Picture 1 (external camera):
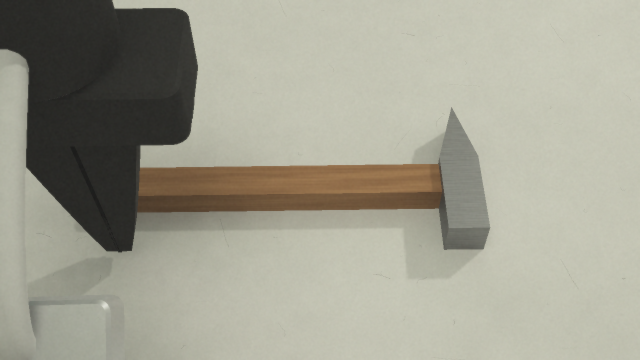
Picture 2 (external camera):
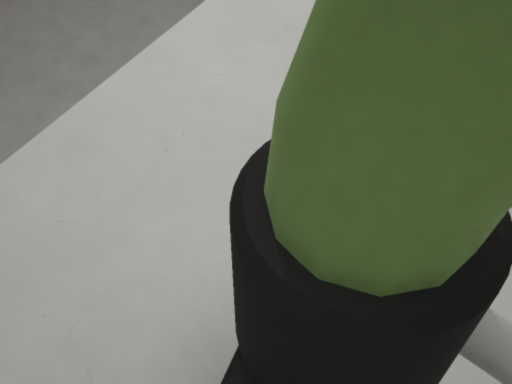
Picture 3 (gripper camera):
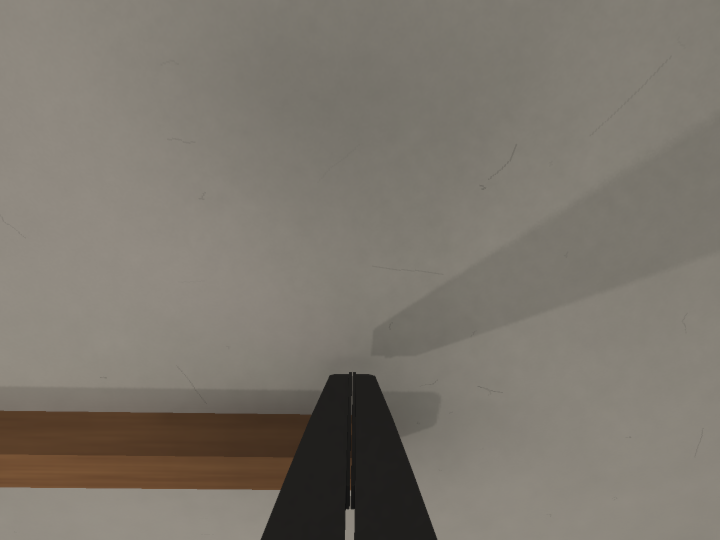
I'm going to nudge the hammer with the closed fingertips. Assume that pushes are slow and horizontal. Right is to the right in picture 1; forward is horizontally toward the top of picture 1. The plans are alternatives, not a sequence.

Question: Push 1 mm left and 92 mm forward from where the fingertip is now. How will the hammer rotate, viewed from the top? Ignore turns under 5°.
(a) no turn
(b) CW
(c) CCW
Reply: b

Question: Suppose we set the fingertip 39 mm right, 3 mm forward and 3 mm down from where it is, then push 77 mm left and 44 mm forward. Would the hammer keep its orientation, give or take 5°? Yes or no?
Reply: Yes

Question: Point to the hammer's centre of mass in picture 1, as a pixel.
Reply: (435, 187)

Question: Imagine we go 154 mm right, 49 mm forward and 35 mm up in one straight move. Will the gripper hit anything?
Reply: No

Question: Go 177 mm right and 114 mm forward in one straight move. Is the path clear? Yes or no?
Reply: No

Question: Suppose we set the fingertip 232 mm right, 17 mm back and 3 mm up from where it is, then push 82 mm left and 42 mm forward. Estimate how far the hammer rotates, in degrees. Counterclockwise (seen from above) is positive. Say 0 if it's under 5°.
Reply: -62

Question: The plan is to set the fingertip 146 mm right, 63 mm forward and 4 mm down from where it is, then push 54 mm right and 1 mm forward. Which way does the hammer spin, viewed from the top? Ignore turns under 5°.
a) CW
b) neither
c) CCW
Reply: a

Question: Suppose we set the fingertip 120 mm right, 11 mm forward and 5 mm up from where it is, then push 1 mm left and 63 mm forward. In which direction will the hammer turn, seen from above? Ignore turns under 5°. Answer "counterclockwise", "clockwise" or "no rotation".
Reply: clockwise

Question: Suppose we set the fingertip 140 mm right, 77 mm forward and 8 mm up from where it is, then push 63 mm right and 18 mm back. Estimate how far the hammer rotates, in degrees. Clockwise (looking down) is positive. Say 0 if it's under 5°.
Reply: 35

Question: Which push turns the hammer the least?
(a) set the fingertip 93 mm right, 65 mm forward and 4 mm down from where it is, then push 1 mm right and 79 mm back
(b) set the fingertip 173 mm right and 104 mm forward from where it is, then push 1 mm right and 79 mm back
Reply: (b)
